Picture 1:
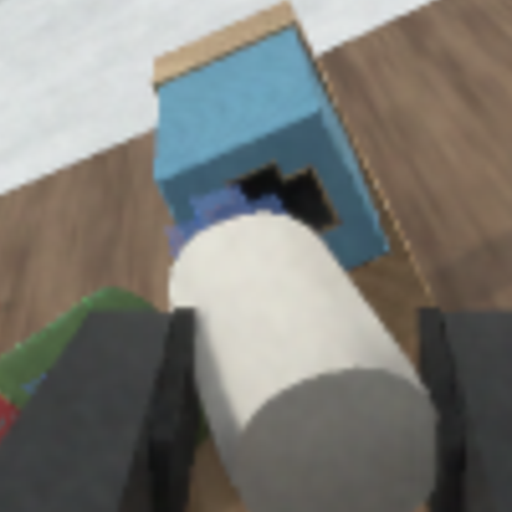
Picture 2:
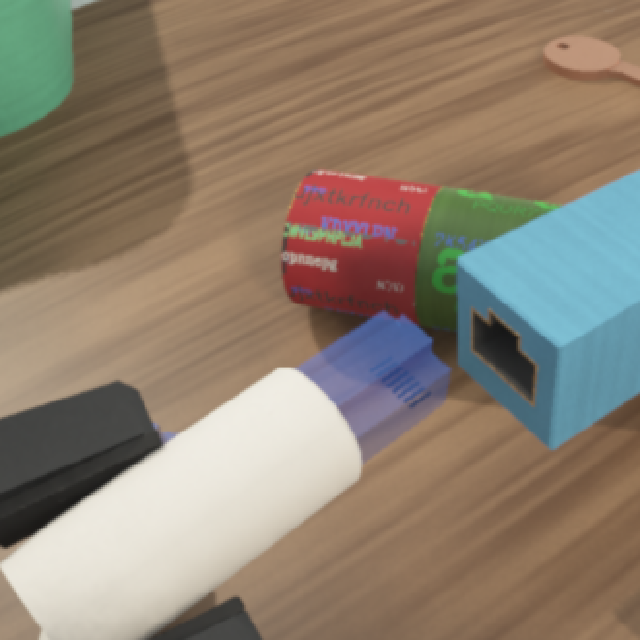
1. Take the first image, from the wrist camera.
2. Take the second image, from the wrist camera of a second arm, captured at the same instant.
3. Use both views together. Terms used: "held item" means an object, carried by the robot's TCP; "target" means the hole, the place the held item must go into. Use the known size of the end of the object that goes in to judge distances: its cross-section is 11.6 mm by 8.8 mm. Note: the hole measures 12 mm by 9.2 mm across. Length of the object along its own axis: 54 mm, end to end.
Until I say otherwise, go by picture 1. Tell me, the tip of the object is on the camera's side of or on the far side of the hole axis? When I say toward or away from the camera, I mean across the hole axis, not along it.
Camera's side
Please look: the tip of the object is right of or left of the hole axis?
Left
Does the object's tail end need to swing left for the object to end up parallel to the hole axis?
Yes
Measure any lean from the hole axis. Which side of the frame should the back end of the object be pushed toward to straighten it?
Left
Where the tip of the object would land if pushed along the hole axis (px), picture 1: (225, 206)
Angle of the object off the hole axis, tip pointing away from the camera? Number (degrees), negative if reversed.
3
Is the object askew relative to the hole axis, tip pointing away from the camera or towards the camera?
Away
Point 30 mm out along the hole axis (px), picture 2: (299, 474)
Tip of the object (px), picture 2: (415, 356)
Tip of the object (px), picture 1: (228, 240)
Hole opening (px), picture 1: (273, 218)
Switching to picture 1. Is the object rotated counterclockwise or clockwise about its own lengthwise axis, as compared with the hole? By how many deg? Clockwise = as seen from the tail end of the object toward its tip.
Clockwise, 9 degrees
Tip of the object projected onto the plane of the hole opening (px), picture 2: (483, 319)
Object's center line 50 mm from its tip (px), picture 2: (66, 605)
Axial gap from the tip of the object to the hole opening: 10.4 mm
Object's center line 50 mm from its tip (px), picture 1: (330, 439)
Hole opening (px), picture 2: (503, 356)
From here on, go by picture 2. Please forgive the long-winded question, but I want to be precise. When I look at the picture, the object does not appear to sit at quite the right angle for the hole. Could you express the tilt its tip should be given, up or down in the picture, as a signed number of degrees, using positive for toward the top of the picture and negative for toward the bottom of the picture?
-5°
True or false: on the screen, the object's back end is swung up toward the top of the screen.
False
